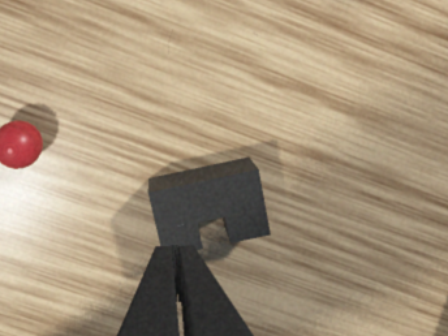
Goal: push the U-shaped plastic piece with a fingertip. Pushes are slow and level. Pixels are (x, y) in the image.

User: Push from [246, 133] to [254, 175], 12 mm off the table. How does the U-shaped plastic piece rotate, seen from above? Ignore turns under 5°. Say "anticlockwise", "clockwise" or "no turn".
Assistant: clockwise
